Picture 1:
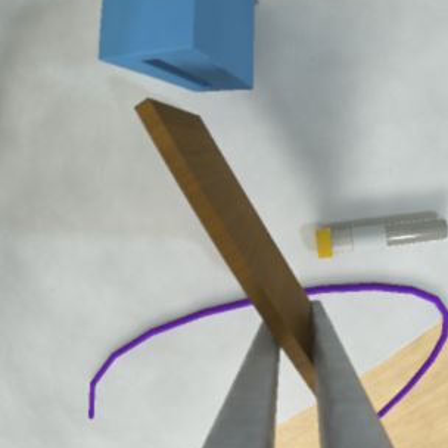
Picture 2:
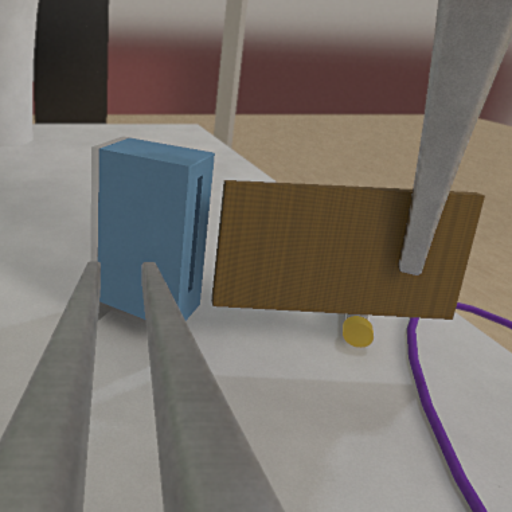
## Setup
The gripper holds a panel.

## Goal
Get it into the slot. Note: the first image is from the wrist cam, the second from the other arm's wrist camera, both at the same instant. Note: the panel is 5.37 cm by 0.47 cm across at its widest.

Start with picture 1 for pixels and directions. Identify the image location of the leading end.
(173, 111)
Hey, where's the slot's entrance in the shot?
(185, 75)
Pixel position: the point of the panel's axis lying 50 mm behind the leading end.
(252, 244)
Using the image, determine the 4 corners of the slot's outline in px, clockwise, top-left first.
(140, 60), (157, 58), (215, 85), (203, 86)
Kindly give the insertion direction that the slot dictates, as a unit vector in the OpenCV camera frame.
[0.01, -0.97, -0.25]
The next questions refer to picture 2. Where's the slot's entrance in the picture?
(195, 236)
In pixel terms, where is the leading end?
(218, 244)
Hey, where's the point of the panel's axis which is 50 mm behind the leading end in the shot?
(341, 251)
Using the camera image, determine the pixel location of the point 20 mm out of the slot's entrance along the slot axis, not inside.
(240, 248)
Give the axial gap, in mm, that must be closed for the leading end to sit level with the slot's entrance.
11.8 mm
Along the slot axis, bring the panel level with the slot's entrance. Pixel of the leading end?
(191, 237)
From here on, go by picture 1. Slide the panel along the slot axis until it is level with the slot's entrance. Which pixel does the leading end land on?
(173, 75)
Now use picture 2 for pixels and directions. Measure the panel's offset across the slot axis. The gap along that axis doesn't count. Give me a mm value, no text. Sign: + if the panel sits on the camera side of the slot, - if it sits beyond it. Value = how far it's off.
3.7
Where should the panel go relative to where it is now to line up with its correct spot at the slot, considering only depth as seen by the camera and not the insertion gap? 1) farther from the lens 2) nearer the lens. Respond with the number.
1
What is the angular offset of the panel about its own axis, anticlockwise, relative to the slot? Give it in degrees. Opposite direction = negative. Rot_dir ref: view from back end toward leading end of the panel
-4
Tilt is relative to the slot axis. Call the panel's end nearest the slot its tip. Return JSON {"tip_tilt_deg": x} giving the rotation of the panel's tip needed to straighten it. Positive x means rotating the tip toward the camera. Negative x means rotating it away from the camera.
{"tip_tilt_deg": -28}
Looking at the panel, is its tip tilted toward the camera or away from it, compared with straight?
toward
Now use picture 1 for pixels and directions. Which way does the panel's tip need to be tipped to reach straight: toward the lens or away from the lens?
Toward the lens, by 11°.
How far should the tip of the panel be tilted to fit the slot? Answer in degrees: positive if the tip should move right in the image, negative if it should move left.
+28°
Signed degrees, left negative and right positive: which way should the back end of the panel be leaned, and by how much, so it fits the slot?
-28°
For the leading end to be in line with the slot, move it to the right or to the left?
right
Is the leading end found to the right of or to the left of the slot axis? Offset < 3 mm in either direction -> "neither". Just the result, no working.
left
